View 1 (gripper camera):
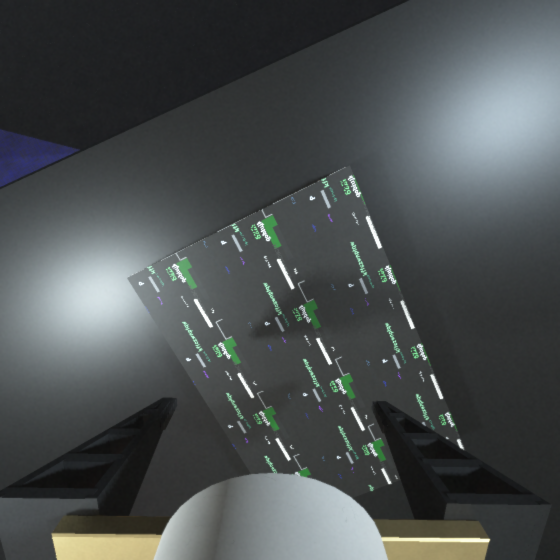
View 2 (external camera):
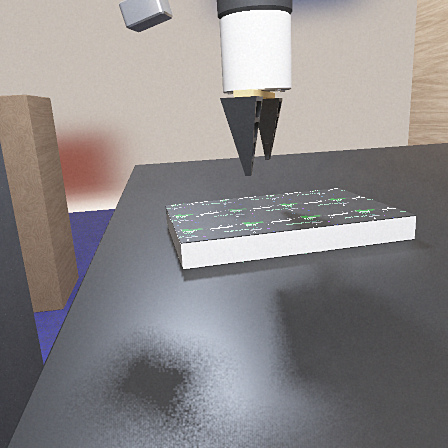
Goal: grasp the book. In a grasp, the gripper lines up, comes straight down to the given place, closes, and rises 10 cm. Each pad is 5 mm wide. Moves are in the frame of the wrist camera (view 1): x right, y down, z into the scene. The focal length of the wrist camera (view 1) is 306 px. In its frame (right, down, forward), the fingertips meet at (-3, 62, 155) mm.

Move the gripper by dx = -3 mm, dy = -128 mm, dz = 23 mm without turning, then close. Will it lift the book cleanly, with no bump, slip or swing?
No

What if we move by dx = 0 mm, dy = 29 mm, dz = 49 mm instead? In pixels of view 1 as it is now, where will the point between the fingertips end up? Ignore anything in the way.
(276, 416)

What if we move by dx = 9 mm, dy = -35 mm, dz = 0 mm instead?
(292, 334)

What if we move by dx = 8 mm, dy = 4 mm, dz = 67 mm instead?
(286, 371)

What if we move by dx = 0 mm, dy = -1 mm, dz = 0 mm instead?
(274, 400)

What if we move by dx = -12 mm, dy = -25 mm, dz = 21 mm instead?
(255, 344)

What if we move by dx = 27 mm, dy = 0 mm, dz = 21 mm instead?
(321, 388)

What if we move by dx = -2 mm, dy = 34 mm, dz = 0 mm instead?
(270, 470)

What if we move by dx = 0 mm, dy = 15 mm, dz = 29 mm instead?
(275, 408)
